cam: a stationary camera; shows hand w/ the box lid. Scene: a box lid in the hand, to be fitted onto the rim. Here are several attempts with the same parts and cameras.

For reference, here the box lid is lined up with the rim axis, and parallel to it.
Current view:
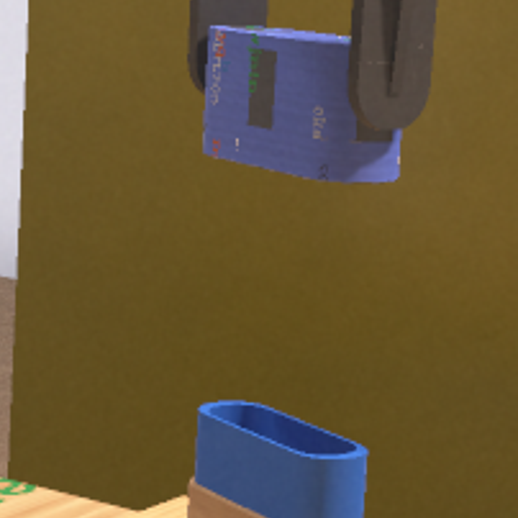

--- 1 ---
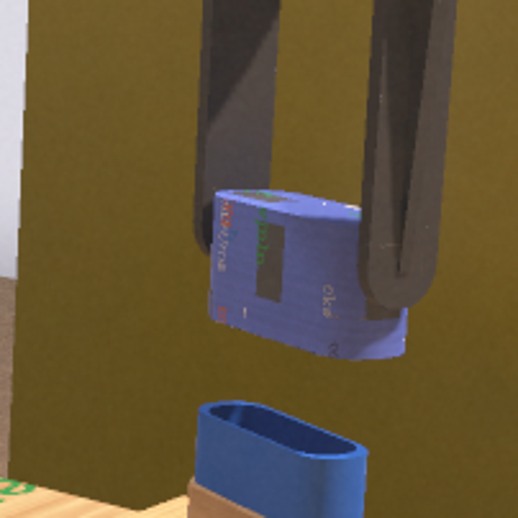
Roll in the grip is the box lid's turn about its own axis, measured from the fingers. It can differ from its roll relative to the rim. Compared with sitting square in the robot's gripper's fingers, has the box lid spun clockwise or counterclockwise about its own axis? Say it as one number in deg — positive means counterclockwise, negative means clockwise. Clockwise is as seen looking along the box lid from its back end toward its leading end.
0

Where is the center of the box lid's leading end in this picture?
(303, 333)

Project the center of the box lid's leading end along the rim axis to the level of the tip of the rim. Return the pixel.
(297, 426)

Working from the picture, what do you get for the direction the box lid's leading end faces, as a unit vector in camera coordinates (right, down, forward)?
[-0.05, 0.99, 0.12]

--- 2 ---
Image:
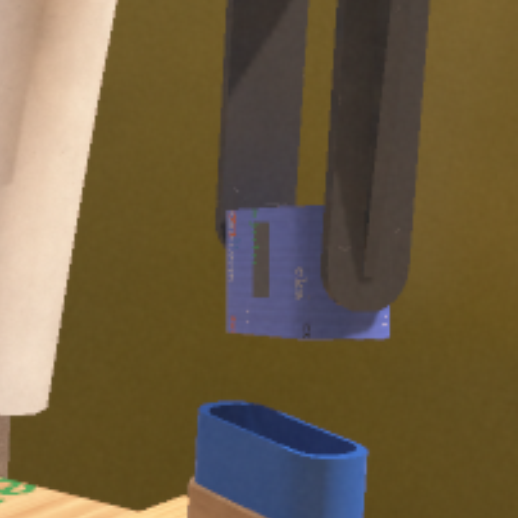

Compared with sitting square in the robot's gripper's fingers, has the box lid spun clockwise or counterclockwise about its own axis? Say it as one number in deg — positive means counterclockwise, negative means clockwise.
0

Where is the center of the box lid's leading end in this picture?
(305, 335)

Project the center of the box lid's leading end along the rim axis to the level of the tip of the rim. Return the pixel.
(299, 421)

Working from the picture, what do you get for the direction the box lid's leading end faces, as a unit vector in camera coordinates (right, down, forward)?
[0.00, 1.00, -0.04]

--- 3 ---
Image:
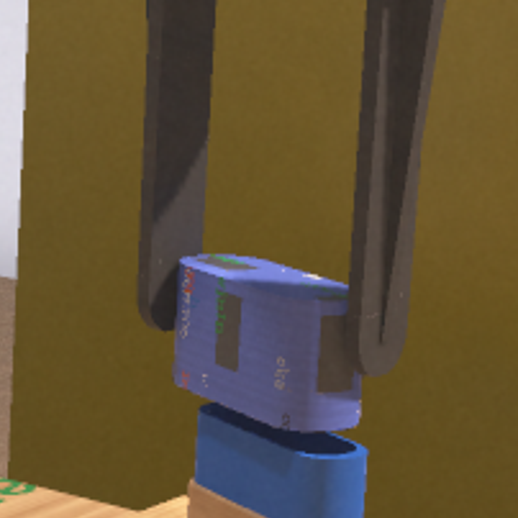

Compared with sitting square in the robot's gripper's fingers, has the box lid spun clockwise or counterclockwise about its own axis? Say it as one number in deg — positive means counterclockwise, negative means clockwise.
-19

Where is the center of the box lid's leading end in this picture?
(262, 400)

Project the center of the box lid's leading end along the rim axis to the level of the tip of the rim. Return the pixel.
(261, 421)

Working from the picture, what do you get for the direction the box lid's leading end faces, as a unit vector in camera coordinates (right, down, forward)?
[-0.06, 0.99, 0.13]

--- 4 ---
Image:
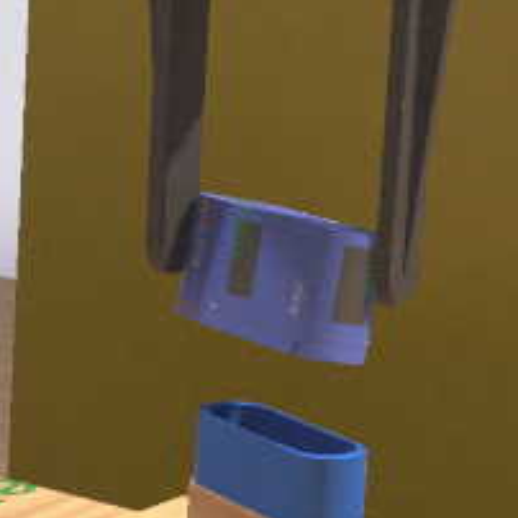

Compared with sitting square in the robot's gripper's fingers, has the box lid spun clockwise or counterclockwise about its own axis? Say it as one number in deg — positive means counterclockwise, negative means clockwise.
-28

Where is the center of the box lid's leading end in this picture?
(266, 337)

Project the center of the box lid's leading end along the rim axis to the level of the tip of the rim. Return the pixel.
(261, 417)

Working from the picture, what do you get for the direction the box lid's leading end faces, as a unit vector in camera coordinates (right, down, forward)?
[-0.19, 0.98, 0.04]

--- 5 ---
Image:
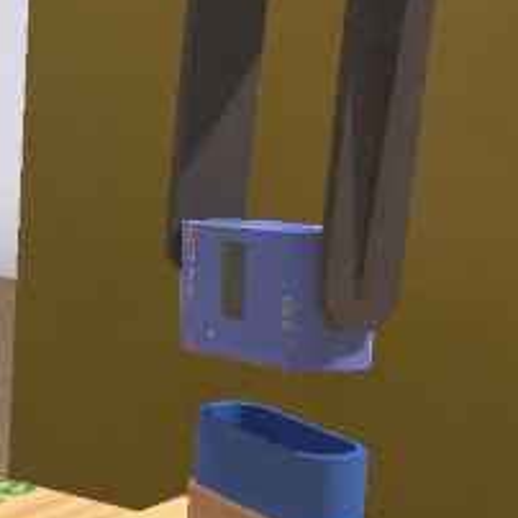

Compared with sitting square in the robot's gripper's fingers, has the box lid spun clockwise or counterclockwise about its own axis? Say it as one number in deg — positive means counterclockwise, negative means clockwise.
0

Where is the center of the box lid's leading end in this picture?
(272, 356)

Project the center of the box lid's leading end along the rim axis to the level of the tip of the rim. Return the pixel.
(267, 435)

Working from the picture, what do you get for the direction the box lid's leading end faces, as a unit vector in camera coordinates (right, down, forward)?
[-0.02, 1.00, 0.03]

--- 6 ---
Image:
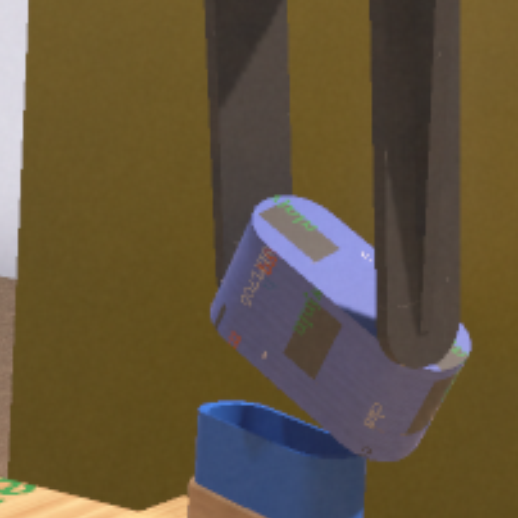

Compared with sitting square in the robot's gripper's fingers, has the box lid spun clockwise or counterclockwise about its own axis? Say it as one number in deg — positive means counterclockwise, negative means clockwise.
19

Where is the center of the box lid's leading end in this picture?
(313, 372)

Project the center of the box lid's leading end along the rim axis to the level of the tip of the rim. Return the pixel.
(309, 438)

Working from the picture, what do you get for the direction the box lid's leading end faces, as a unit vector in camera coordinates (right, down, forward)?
[-0.32, 0.75, 0.59]

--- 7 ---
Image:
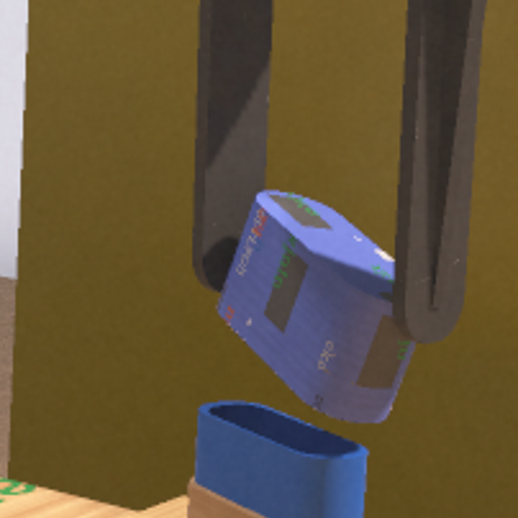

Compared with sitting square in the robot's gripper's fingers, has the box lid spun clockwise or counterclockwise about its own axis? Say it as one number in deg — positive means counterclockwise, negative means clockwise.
-11

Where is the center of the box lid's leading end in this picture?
(299, 359)

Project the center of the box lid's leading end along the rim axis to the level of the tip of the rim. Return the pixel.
(295, 426)

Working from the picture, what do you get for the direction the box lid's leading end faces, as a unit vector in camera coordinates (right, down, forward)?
[-0.31, 0.90, 0.30]
